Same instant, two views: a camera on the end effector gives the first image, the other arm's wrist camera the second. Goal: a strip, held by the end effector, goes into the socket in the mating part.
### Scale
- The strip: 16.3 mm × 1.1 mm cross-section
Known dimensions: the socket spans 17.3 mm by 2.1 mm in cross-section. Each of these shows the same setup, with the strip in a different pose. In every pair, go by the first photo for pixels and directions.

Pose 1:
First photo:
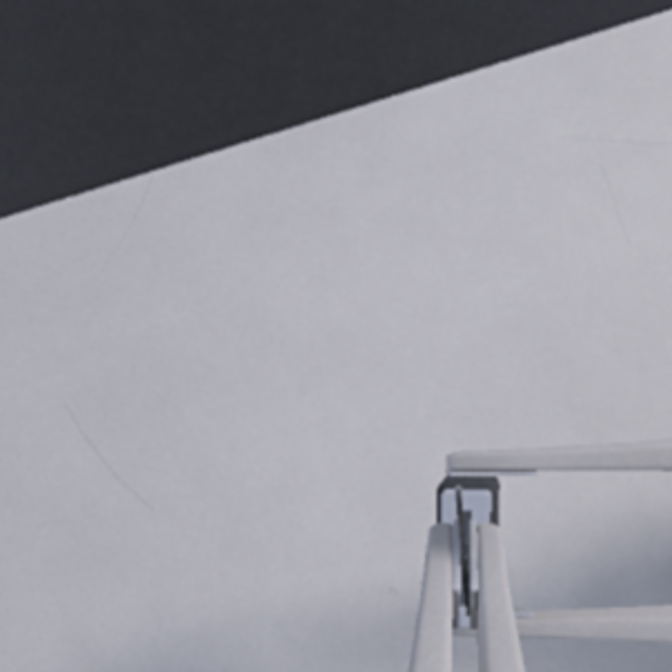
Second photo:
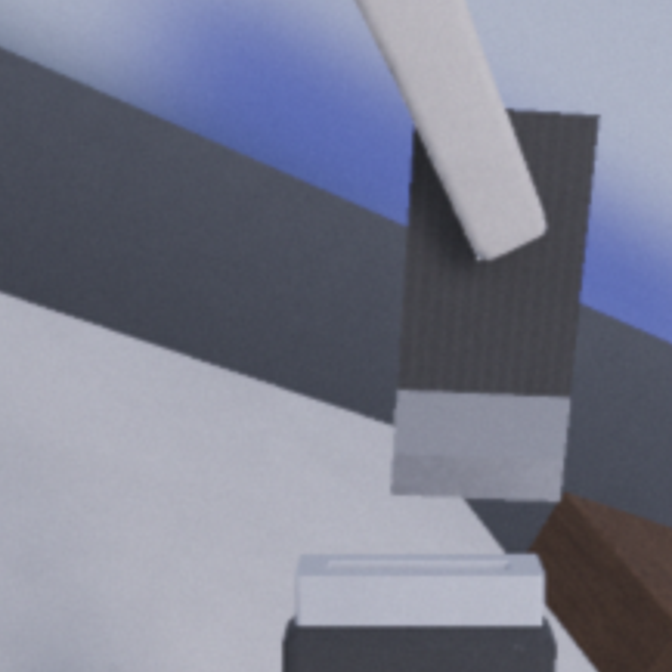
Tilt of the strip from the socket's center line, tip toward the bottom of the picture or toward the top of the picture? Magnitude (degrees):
Down, 3°
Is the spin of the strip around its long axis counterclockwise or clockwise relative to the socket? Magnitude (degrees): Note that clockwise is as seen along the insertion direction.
Counterclockwise, 5°
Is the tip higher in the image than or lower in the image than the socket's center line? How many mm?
Higher, 5.4 mm
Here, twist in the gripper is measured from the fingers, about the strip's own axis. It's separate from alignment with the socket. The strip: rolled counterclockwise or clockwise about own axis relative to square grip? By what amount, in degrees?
Counterclockwise, 5°

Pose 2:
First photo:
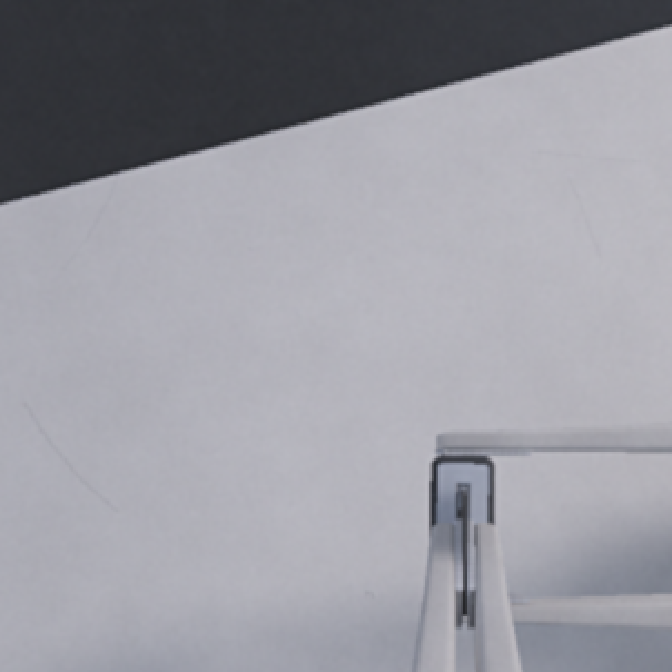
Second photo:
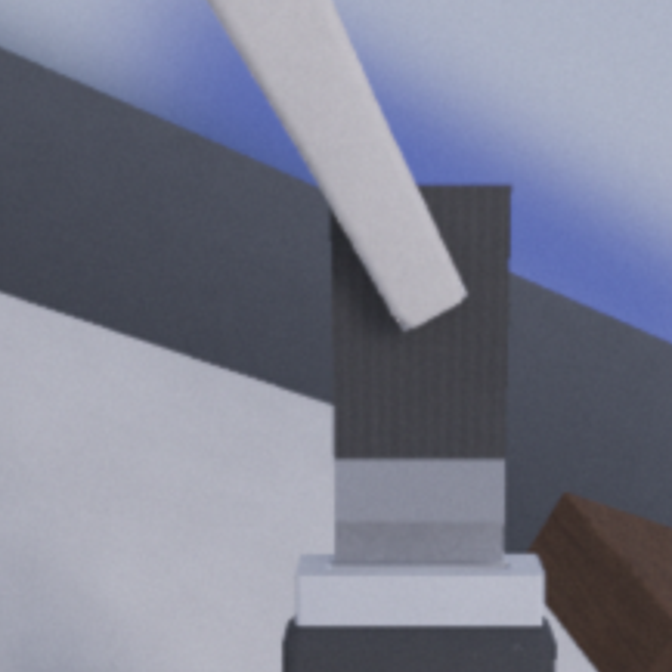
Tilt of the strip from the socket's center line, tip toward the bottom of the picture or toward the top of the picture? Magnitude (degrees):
0°
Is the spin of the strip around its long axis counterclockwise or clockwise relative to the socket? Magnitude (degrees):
0°
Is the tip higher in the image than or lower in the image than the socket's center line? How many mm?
0.0 mm
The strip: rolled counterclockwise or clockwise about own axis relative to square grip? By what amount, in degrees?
0°
